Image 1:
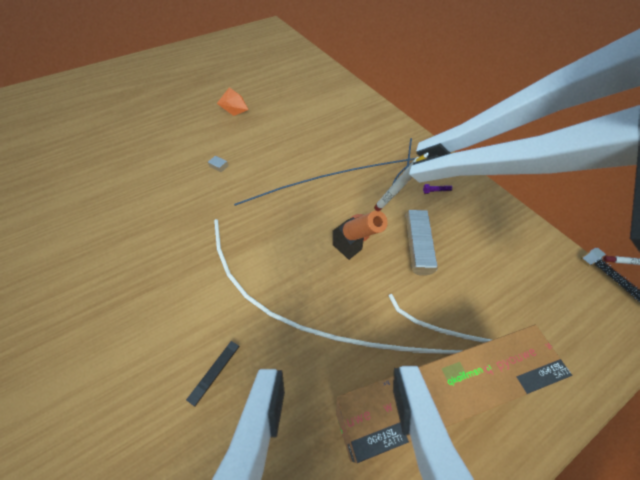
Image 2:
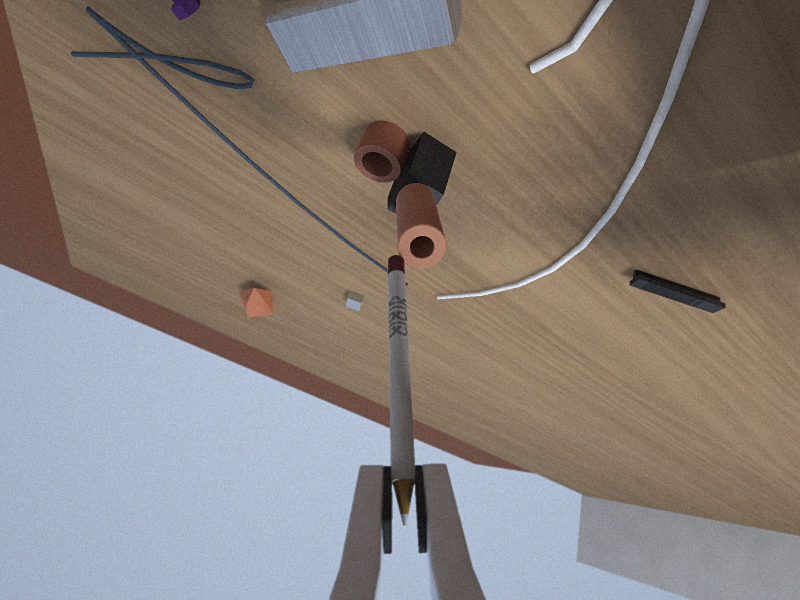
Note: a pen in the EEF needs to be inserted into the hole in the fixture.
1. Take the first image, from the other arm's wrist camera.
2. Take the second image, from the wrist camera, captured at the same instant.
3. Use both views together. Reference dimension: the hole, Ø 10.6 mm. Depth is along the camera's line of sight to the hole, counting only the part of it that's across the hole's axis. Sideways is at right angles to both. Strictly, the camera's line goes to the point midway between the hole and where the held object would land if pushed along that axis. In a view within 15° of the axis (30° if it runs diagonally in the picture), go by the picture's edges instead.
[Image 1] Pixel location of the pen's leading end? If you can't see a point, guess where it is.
[377, 208]

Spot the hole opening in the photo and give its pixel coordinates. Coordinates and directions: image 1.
[378, 221]

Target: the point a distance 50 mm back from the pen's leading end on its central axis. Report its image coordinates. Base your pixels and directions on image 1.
[396, 187]

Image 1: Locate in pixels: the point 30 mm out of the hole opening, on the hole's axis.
[396, 214]

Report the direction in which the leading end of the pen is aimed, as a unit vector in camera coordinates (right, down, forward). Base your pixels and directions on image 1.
[-0.14, 0.21, 0.97]

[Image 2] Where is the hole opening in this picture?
[422, 247]

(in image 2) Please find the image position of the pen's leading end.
[396, 259]

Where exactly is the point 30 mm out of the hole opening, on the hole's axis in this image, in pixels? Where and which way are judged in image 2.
[427, 282]

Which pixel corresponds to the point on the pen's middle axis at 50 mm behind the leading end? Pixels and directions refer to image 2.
[399, 353]

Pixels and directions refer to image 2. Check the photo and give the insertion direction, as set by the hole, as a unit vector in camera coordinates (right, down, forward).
[0.00, -0.55, 0.84]

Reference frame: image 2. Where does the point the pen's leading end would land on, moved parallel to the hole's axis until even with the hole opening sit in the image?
[396, 258]

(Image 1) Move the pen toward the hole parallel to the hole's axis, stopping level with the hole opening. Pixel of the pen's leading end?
[377, 208]

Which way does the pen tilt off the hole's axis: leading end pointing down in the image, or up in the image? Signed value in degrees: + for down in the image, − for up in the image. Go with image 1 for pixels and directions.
+10

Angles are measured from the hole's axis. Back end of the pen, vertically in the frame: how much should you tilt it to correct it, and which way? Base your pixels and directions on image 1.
10°, down

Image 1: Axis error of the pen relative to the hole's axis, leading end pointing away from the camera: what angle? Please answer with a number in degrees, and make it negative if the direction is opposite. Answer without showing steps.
+10

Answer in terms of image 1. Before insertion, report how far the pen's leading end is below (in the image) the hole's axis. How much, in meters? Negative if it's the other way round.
-0.012
